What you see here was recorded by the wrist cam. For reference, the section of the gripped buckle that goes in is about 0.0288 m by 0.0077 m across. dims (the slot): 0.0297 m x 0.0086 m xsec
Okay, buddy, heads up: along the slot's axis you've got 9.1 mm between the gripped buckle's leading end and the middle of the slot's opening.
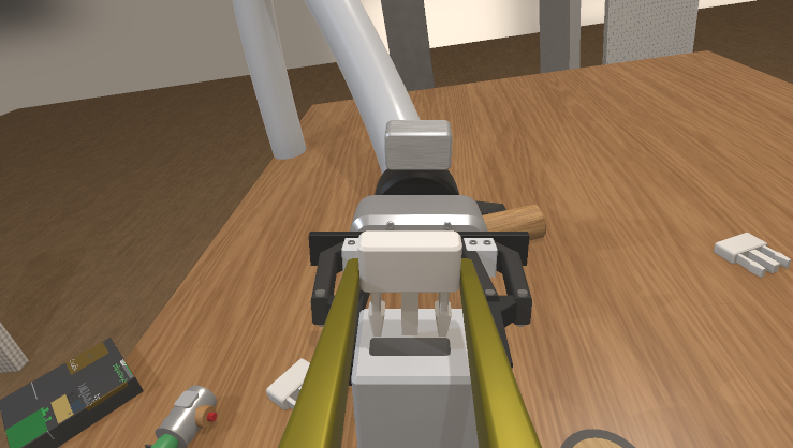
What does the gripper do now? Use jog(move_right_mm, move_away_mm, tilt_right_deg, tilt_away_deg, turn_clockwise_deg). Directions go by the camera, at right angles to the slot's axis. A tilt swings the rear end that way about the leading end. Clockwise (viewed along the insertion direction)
jog(0.0, 0.0, 0, 0, 0)
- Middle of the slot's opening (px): (409, 346)
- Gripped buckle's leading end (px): (409, 328)
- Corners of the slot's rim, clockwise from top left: (370, 337), (449, 337), (451, 355), (368, 355)
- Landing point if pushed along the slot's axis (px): (409, 346)
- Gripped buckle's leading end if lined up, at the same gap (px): (409, 328)
